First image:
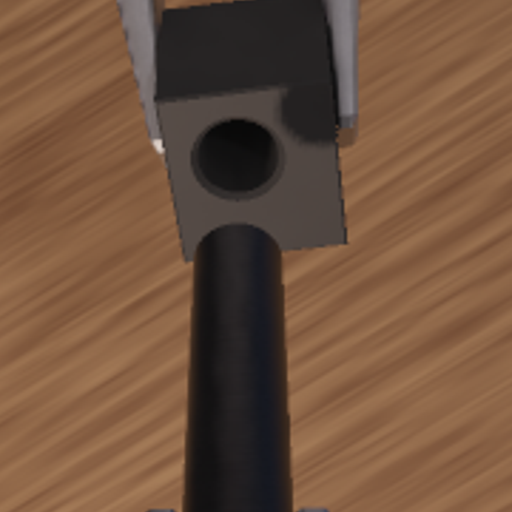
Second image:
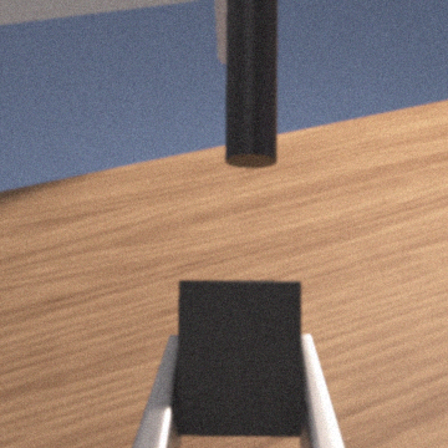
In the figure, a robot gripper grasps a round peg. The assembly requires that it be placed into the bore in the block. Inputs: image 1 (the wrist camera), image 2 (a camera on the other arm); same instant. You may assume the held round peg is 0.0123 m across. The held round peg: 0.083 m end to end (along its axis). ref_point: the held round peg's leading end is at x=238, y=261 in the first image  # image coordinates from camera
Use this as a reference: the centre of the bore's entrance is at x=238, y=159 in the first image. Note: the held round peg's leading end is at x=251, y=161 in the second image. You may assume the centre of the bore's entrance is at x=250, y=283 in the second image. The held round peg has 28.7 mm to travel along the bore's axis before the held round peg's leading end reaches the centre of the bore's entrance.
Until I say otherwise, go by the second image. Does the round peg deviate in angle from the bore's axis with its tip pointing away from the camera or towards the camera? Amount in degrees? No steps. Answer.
0 deg
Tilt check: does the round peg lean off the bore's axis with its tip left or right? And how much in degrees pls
0 deg
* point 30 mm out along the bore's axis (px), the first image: x=238, y=267
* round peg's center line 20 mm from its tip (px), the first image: x=238, y=347
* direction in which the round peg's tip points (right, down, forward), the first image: [0.00, -0.63, 0.77]
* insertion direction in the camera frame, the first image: [0.00, -0.63, 0.77]
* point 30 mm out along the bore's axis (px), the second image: x=251, y=156
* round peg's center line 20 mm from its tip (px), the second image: x=251, y=77
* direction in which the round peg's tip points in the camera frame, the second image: [-0.01, 1.00, -0.04]
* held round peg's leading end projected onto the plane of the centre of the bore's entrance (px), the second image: x=250, y=283
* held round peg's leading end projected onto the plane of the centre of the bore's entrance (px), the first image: x=238, y=159
